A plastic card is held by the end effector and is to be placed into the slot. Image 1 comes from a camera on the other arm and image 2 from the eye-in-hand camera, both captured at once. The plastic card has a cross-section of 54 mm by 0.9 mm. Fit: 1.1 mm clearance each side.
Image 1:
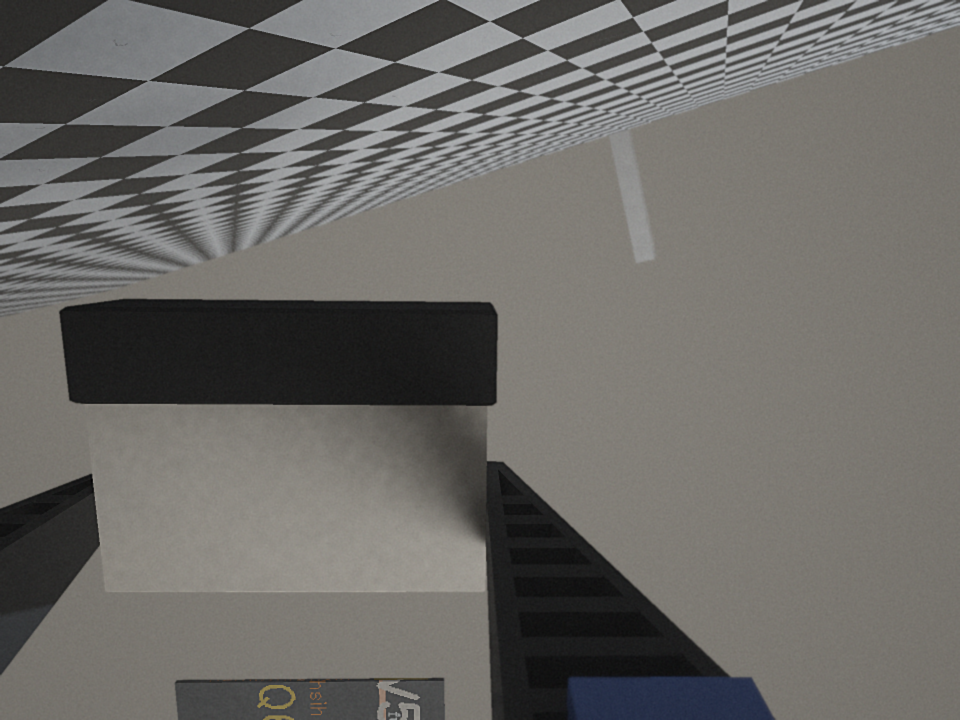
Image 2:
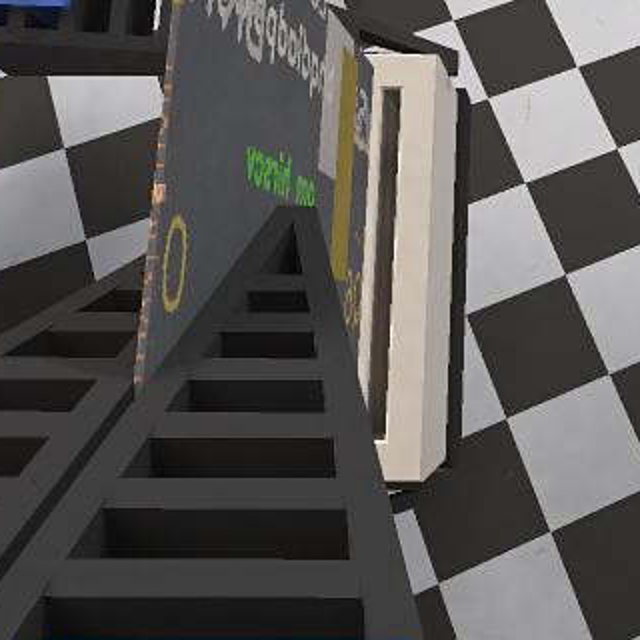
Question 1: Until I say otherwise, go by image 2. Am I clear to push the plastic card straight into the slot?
Yes. It's lined up and straight, so guide it straight in.
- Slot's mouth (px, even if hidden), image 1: (307, 570)
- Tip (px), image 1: (310, 679)
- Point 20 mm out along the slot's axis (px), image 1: (311, 663)
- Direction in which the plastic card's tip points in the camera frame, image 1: [0.01, -0.98, -0.17]
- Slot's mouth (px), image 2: (383, 257)
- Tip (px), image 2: (361, 250)
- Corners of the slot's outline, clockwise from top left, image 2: (382, 88), (401, 88), (384, 440), (364, 440)
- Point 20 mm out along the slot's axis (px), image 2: (363, 249)
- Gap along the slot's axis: 24 mm
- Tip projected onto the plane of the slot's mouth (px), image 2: (386, 260)
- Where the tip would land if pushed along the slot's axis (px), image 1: (305, 569)
